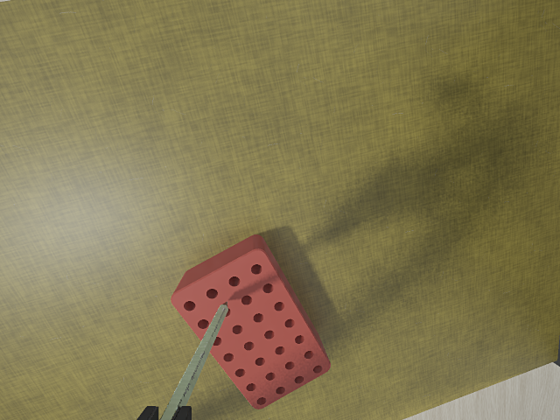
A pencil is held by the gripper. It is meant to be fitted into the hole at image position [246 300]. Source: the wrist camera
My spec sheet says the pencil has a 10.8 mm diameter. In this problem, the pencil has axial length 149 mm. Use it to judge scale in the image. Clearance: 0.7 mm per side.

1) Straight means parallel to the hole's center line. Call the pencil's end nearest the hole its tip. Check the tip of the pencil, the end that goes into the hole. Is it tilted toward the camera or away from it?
Away from it
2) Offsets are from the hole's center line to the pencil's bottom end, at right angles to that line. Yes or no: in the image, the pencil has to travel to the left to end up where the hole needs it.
No
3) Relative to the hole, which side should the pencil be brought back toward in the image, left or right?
Right
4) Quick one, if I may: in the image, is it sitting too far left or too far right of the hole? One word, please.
left
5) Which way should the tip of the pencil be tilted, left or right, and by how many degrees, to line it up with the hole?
Left, 10 degrees
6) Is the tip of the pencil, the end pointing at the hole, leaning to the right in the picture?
Yes
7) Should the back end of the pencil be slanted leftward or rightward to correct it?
It should be slanted rightward.
